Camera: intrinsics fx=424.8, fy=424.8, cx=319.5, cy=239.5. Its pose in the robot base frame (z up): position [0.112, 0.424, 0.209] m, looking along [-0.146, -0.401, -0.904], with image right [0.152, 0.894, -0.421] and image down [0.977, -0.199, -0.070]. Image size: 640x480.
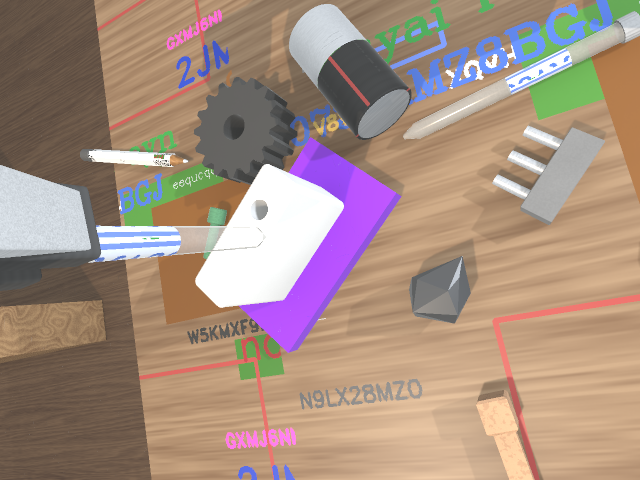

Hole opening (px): (259, 209)
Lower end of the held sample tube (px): (263, 236)
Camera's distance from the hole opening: 17.7 cm
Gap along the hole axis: 8.2 mm
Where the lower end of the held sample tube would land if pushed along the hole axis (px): (274, 238)
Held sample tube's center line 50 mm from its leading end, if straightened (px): (165, 222)

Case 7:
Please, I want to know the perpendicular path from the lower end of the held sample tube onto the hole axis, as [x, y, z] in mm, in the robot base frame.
[-13.1, -5.4, 0.0]

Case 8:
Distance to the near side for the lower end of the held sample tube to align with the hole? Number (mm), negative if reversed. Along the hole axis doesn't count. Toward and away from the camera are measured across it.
-9.9

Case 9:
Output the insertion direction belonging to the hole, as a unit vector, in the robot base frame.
[0.00, 0.00, -1.00]

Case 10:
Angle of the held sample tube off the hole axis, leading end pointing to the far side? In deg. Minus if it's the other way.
+2.9

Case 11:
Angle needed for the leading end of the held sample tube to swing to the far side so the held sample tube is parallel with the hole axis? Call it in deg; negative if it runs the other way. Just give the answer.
-2.9

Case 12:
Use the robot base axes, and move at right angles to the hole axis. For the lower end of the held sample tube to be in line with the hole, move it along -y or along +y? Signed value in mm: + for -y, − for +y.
+5.4

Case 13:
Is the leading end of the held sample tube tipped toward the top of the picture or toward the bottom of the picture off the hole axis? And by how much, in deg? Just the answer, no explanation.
Up, 5.2 degrees

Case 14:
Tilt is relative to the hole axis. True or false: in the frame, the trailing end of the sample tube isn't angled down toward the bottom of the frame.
False
